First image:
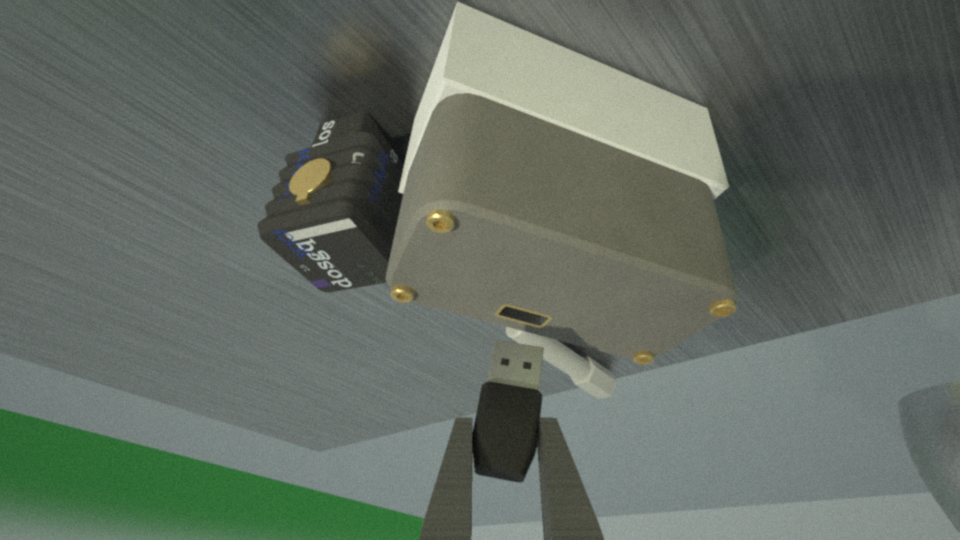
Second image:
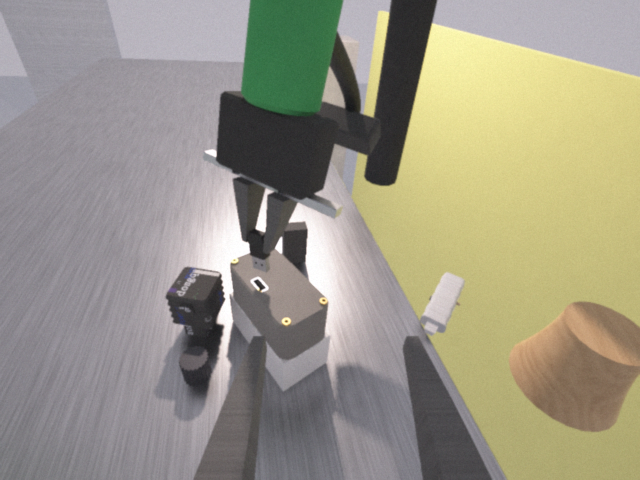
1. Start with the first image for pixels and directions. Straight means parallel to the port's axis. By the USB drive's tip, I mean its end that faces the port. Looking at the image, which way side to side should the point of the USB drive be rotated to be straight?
Left

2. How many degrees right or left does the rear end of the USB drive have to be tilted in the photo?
6.0° right.

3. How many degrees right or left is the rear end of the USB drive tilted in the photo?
6.0° left.

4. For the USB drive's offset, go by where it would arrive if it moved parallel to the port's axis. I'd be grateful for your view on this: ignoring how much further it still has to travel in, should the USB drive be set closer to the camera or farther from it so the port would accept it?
farther

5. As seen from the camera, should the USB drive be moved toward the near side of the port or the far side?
far

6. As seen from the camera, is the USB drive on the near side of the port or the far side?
near

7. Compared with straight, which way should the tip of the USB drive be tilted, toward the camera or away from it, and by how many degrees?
Toward the camera, 3.0°

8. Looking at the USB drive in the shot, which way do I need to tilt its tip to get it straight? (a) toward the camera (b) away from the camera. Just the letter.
a

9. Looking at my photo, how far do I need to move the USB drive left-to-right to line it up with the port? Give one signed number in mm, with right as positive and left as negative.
+0.9 mm

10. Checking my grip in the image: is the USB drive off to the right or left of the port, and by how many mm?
Left, 0.9 mm

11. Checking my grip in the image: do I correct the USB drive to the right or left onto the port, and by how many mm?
Right, 0.9 mm

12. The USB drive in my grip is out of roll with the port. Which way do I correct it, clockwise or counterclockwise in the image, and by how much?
Clockwise, by 22.0°.

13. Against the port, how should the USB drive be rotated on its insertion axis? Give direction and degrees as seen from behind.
Clockwise 22.0°

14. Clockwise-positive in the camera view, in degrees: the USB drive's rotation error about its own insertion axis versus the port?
-22.0°
